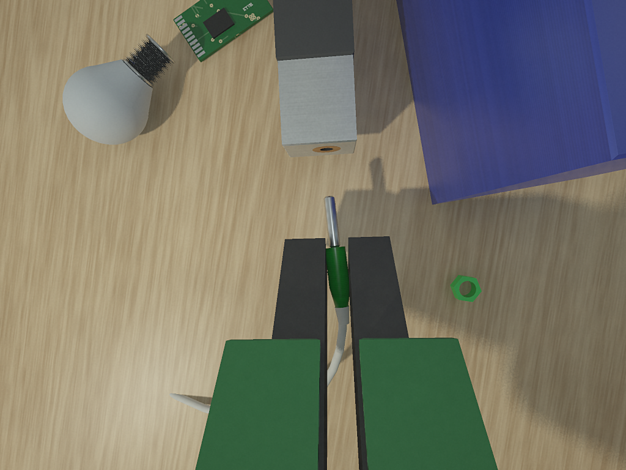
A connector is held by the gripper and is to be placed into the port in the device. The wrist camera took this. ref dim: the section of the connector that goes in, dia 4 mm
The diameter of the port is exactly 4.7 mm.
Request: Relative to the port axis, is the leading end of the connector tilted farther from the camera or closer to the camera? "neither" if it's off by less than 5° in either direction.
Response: neither

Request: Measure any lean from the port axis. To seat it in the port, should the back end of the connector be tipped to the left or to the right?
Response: left

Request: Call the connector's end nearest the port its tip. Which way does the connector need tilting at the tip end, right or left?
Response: Right

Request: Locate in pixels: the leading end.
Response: (328, 196)

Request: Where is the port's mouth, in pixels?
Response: (326, 149)

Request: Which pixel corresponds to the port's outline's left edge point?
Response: (319, 149)

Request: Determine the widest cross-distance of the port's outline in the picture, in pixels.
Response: 13 px

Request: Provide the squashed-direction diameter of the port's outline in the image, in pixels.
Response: 3 px

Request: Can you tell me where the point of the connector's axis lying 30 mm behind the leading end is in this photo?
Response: (338, 281)

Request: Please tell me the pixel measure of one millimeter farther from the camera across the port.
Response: 0.6

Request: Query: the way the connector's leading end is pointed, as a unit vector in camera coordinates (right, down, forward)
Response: [-0.12, -0.99, 0.03]

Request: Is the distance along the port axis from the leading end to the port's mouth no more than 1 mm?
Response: No

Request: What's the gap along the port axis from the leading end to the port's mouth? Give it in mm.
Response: 16 mm

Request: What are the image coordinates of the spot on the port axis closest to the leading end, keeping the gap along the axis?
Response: (328, 196)

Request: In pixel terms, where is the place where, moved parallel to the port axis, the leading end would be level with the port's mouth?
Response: (326, 149)
